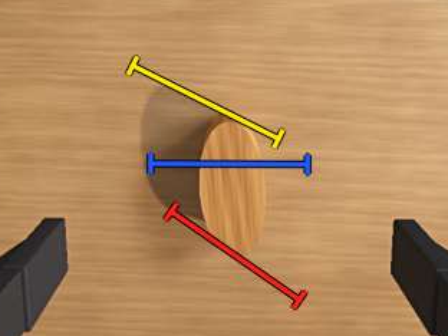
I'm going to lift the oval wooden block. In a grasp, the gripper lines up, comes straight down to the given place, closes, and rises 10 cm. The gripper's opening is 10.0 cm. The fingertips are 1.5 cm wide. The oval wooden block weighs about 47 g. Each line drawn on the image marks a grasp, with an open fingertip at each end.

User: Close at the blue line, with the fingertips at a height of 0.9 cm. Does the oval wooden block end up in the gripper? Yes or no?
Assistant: Yes
